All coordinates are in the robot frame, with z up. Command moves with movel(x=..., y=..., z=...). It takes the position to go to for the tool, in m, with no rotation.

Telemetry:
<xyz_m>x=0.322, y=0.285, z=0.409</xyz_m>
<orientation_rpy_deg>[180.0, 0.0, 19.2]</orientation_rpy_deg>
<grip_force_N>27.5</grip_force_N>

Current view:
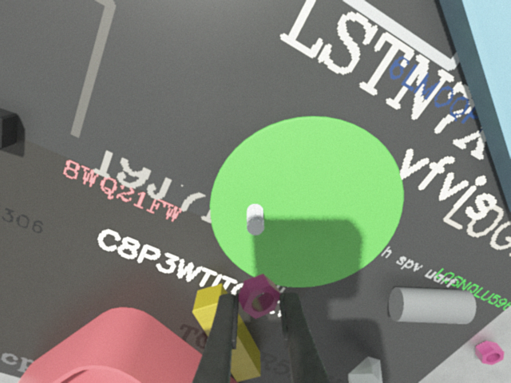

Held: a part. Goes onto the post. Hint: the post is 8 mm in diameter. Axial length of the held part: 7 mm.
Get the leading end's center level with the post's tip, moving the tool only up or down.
movel(x=0.322, y=0.285, z=0.382)
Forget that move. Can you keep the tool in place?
movel(x=0.322, y=0.285, z=0.409)
